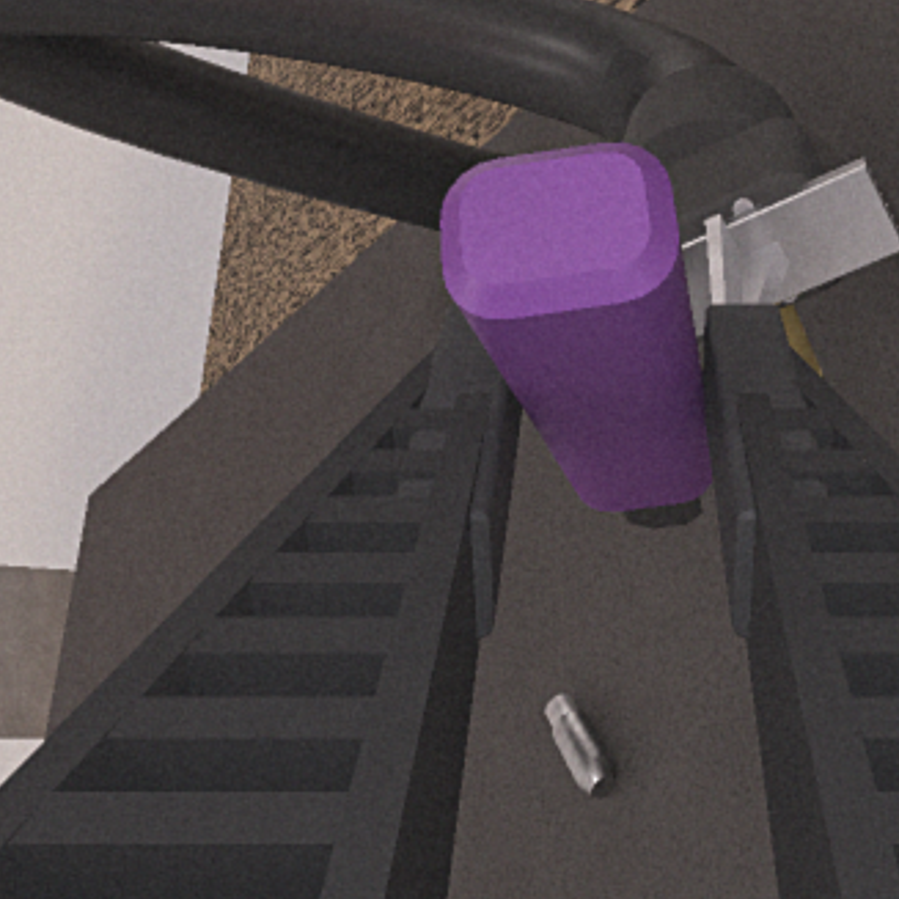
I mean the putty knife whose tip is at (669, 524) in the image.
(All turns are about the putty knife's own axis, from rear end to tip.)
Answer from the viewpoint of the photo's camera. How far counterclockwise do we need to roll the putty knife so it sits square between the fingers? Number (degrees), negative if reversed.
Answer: -6.0
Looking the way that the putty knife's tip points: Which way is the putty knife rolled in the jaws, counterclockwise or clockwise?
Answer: Counterclockwise
